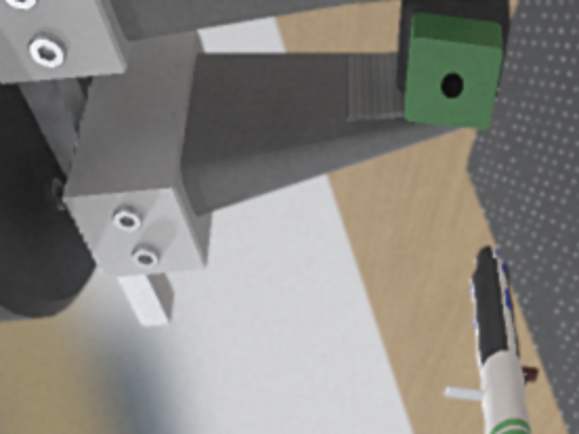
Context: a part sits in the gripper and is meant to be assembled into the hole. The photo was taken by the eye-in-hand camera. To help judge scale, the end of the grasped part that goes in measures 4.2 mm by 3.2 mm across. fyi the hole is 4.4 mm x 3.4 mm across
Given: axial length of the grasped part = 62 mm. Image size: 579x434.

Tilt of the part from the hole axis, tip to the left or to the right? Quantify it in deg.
Left, 3°
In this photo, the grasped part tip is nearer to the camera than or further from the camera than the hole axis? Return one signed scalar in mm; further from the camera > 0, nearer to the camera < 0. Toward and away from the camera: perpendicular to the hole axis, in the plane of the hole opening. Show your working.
Tip at (487, 255), hole at (452, 85)
Gap along the axis ≈ 27.1 mm
Pushed straight in, it lands at (482, 126)
Its miss has a component of 41.6 px further from the camera
Scale that way ≈ 5.85 px/mm
Offset = 41.6 / 5.85 = 7.1 mm
=> 7.1
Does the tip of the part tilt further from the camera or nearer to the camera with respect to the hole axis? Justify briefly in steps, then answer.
If it were straight, the part would be seen about 44° from end-on
It's seen about 38° from end-on
Its rear end leans 44 - 38 = 6° nearer to the camera, so its tip points further from the camera
=> Further
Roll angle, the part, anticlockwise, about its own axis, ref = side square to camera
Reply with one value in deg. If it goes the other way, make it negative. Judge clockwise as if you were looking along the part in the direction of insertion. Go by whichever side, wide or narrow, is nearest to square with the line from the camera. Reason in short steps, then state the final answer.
Across its tip, its midline runs from (477, 254) to (496, 256)
Square to the camera, that would run from (477, 256) to (496, 254)
So it's rolled about 19° clockwise
=> -19
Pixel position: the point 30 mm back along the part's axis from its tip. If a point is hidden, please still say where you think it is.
(506, 422)
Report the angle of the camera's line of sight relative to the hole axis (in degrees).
35°
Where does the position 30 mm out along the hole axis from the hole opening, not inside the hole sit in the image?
(453, 230)
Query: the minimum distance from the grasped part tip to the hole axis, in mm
8.3 mm
